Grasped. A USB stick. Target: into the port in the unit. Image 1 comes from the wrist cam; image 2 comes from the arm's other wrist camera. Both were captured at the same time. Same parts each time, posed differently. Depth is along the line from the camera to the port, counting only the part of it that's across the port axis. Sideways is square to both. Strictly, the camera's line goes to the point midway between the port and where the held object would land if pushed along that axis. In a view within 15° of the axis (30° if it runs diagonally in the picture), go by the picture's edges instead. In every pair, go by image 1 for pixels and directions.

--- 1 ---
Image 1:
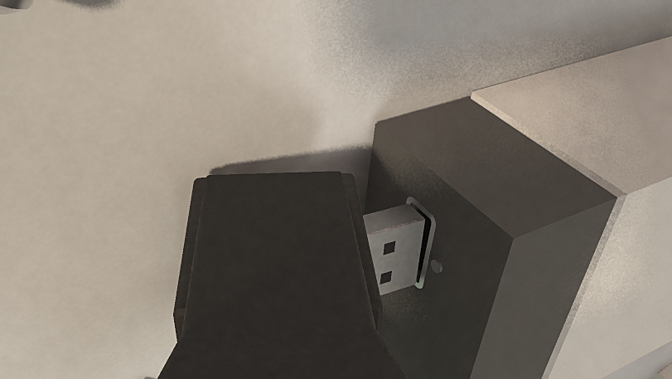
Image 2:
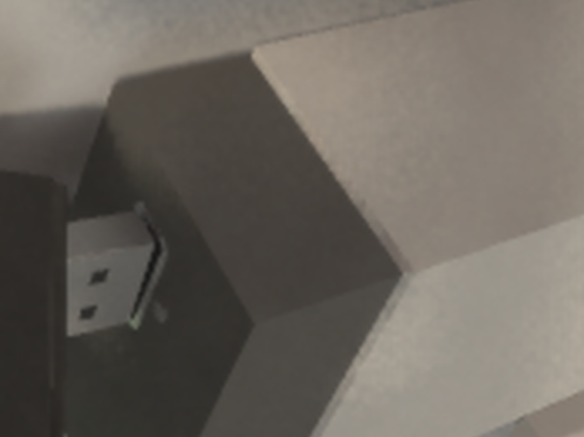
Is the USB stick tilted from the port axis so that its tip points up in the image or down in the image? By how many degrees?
down, 3.6°
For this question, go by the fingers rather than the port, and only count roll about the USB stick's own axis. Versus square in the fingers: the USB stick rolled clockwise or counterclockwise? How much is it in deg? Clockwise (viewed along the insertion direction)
0.0°
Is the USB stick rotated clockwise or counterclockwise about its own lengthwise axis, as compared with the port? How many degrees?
counterclockwise, 4.9°

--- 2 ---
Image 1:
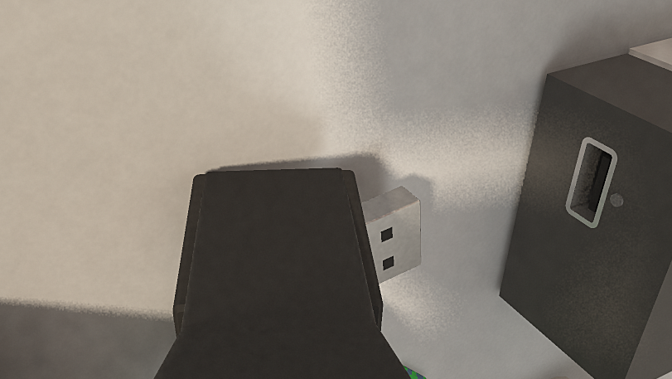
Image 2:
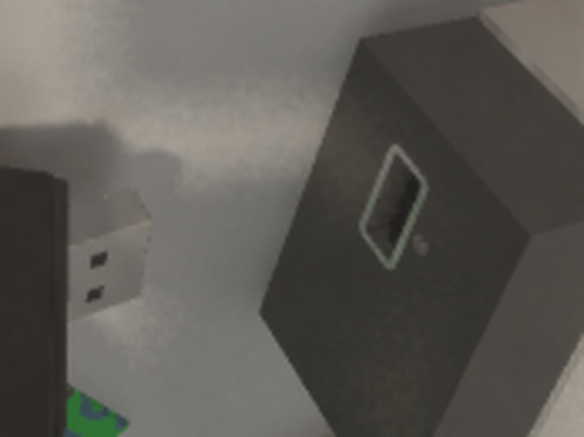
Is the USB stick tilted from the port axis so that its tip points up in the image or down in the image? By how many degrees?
up, 5.2°
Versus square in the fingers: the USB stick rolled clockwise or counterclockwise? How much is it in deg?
0.0°
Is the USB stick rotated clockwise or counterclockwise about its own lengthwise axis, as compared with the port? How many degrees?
0.0°

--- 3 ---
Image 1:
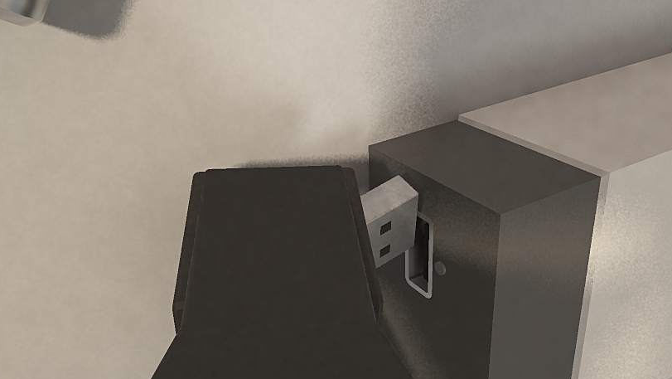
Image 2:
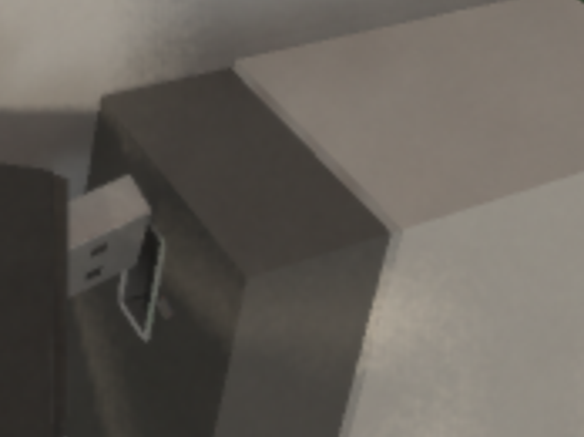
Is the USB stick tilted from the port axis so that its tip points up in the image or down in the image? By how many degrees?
up, 9.7°
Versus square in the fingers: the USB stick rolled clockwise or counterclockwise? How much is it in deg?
clockwise, 11.1°
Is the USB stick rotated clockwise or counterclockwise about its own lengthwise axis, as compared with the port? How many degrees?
clockwise, 19.2°

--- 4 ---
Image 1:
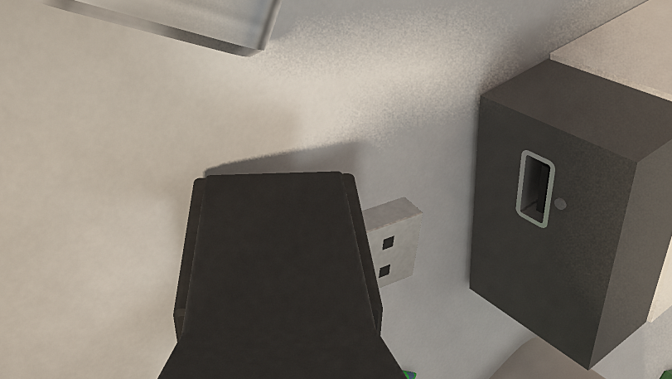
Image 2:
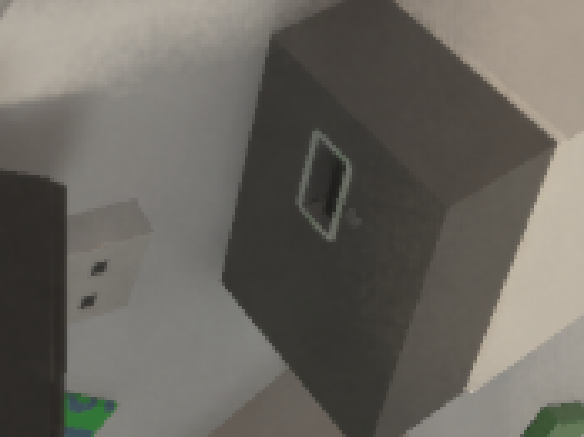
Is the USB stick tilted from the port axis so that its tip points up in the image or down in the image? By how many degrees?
down, 9.9°
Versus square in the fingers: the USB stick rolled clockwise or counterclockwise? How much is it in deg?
clockwise, 3.1°
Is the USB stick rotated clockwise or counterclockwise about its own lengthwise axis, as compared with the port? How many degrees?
clockwise, 3.1°

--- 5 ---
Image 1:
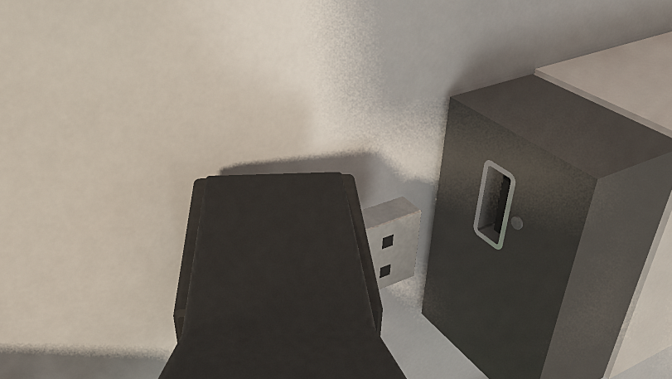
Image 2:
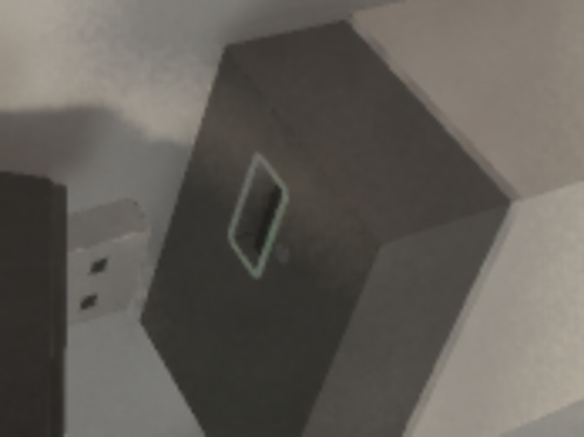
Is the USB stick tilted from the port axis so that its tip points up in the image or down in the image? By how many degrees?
0.0°
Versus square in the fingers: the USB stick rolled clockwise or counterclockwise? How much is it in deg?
0.0°
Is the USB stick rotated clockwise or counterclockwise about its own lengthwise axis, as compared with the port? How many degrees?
0.0°
